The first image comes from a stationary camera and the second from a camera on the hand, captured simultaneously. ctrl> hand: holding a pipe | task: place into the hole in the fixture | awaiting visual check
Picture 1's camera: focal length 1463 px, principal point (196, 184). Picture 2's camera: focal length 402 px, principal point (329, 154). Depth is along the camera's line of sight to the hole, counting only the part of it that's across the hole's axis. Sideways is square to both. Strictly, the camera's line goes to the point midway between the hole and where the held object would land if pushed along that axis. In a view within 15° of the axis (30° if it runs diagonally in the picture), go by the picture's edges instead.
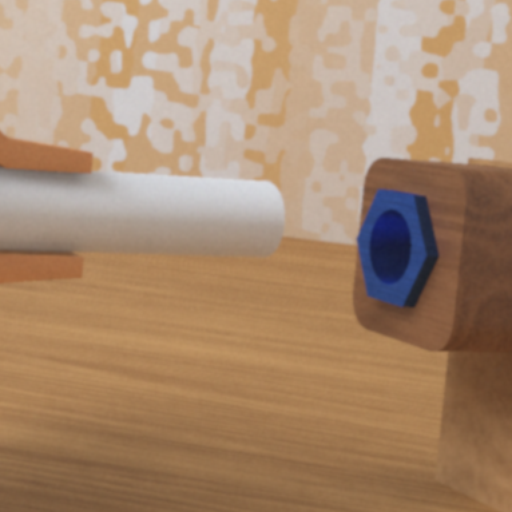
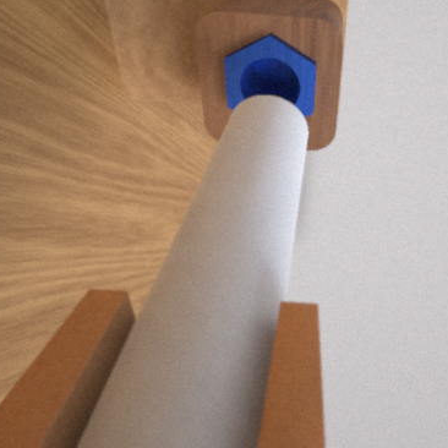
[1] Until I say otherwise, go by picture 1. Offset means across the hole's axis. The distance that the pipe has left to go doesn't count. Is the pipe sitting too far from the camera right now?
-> Yes

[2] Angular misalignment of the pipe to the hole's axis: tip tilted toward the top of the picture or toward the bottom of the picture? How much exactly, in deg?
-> Up, 0.3°

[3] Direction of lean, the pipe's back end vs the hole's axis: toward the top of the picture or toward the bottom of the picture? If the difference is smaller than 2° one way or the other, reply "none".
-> none

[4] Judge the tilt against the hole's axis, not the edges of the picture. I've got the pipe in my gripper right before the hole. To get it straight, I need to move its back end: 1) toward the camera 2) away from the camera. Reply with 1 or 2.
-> 2

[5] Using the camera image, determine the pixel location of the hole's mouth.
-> (389, 246)

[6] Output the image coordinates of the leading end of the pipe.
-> (263, 219)

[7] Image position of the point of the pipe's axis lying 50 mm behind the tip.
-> (93, 211)

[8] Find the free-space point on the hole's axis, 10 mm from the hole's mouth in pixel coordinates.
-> (358, 245)

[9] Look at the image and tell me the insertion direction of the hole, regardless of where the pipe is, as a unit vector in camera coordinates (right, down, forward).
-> [0.90, 0.05, 0.44]

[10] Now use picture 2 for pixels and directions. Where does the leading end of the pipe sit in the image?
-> (268, 130)

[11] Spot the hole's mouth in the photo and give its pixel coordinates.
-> (270, 87)

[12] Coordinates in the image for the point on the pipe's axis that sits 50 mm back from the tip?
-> (219, 302)

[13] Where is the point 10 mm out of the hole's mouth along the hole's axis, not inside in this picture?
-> (265, 99)

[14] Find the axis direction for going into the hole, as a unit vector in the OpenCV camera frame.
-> [0.03, -0.52, 0.85]

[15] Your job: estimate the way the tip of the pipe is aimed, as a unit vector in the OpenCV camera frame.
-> [0.03, -0.57, 0.82]

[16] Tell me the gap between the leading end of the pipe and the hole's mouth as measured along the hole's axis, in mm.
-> 37.8 mm

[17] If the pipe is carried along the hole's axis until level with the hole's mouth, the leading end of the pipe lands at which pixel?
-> (286, 77)

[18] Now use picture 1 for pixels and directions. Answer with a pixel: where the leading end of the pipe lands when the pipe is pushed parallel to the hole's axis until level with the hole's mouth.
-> (384, 225)

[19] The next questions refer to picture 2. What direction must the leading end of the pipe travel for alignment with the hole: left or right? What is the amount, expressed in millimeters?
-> Left, 3.9 mm

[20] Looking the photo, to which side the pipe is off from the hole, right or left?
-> Right
